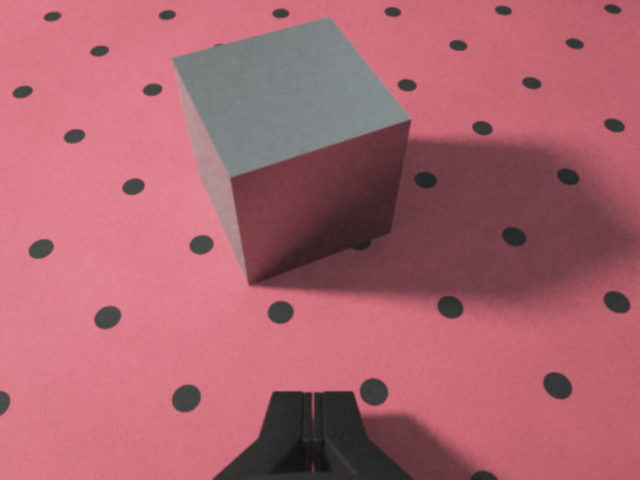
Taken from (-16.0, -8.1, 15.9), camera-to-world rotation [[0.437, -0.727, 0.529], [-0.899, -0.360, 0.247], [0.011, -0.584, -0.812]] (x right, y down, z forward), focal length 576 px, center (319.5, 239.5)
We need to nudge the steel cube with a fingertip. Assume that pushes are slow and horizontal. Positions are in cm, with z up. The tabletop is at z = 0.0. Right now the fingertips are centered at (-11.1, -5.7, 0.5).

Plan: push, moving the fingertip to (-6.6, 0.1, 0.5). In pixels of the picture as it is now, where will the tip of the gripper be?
(217, 216)

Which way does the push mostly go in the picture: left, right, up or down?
up

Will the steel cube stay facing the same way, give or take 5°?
No
